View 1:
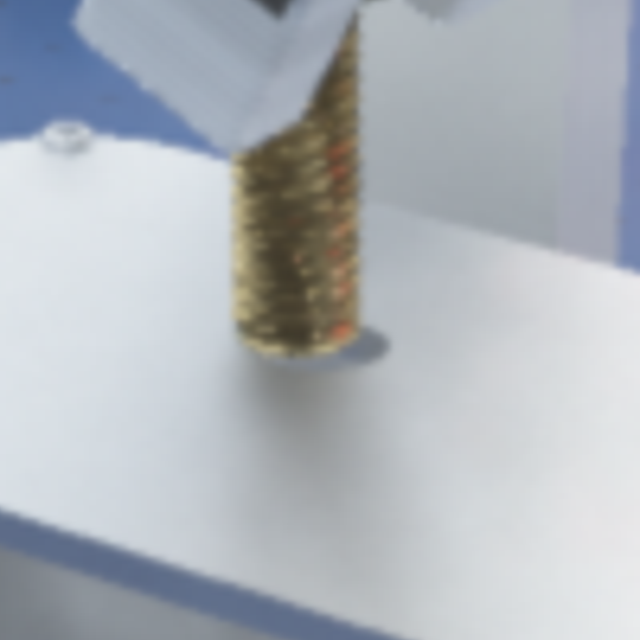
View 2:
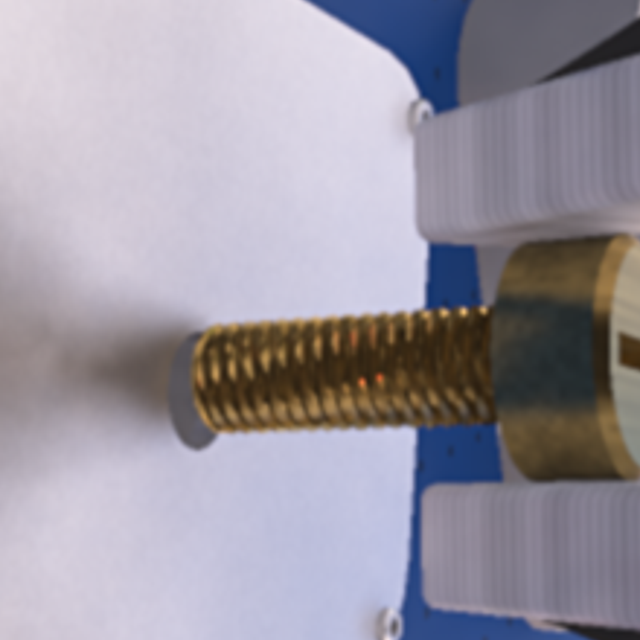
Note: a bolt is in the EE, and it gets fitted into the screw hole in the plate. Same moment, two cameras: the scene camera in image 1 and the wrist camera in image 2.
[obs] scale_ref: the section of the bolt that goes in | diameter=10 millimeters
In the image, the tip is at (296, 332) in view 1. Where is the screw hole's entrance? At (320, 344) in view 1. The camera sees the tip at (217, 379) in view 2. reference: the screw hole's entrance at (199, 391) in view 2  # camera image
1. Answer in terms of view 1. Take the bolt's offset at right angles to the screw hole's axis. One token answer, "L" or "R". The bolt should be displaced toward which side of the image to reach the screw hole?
R
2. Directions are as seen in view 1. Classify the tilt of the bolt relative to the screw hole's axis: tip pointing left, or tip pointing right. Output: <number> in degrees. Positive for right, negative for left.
2.0
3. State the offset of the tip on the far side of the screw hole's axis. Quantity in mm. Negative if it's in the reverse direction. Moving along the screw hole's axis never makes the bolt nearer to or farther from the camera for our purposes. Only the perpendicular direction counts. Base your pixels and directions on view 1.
-0.2
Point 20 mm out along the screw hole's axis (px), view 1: (327, 89)
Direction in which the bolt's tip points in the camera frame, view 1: [-0.01, 0.89, 0.45]
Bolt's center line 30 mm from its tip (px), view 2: (545, 362)
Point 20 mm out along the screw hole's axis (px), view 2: (408, 396)
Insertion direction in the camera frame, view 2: [-0.84, -0.05, 0.54]
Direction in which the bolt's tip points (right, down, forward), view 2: [-0.84, 0.02, 0.55]
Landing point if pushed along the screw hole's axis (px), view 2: (208, 379)
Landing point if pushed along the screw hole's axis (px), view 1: (296, 344)
